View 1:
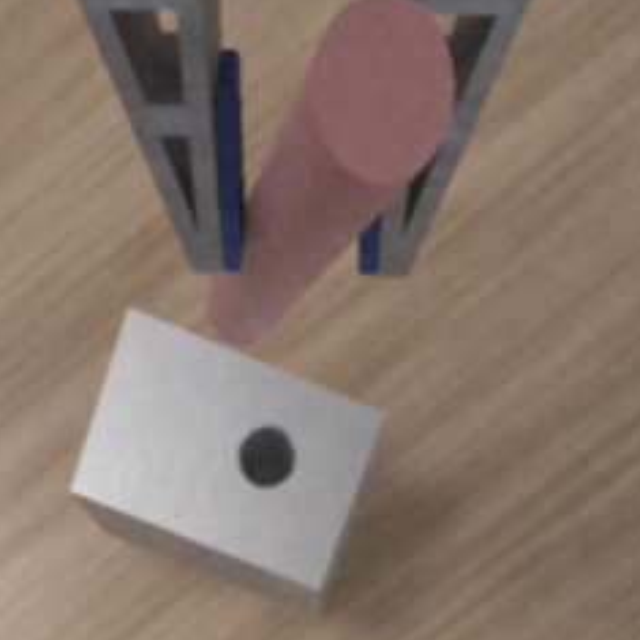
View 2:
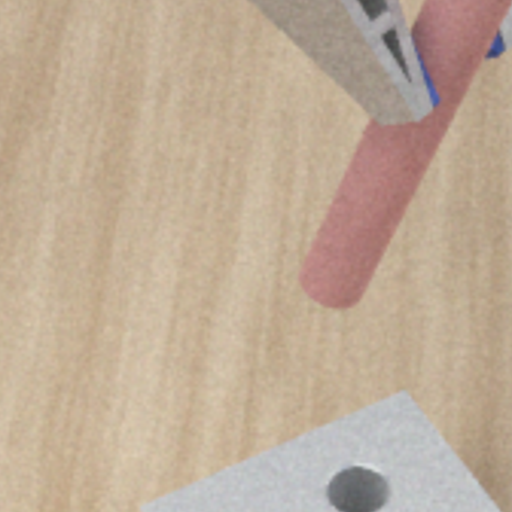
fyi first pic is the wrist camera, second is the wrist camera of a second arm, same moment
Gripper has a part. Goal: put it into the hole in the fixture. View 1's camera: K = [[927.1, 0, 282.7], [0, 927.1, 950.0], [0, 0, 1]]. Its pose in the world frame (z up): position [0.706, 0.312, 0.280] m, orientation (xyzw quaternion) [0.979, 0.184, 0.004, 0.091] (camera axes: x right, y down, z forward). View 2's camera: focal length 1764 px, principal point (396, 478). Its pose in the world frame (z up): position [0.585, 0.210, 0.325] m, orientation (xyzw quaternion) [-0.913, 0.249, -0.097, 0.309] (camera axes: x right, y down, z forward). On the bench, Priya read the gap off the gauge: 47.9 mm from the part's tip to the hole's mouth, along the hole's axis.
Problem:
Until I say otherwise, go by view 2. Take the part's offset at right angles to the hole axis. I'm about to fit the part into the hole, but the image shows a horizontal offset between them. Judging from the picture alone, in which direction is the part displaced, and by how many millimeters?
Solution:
Left, 4.2 mm.
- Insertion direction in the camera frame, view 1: [0.03, -0.18, 0.98]
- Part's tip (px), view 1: (241, 304)
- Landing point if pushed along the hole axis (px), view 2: (333, 481)
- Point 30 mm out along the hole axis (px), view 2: (359, 371)
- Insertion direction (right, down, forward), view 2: [-0.02, 0.61, 0.79]
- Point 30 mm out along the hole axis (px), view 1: (258, 391)
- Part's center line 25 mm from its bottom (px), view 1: (269, 261)
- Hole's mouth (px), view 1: (266, 456)
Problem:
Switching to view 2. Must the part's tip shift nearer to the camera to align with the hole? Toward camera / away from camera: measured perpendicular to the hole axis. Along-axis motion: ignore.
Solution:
Yes
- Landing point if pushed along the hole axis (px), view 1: (259, 432)
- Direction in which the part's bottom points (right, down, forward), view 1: [-0.17, -0.42, 0.89]
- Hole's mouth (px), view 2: (358, 489)
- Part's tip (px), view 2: (331, 283)
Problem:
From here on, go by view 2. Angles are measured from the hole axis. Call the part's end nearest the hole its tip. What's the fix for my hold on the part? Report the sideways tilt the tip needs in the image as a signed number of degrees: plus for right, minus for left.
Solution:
19°
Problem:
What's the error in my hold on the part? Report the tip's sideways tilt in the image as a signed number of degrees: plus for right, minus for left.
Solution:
-19°
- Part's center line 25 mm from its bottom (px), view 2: (389, 163)
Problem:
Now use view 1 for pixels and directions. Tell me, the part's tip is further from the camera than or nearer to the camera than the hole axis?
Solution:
Further
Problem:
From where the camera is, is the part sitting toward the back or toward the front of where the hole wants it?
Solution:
back
